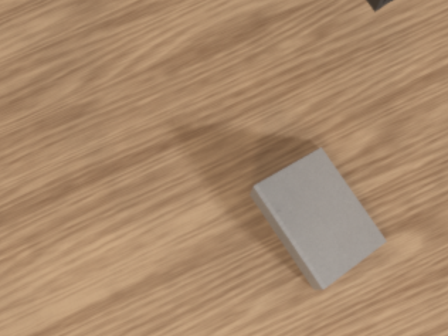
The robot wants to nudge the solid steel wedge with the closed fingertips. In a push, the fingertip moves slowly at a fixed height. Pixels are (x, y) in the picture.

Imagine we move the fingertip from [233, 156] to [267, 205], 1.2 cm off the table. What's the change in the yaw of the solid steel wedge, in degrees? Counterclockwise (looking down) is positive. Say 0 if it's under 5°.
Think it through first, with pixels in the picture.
In the picture, it goes mostly down.
The center of mass is at [310, 222].
The push's line passes left of the center of mass.
Pushing down, left of the center of mass, turns it counterclockwise.
Answer: 8
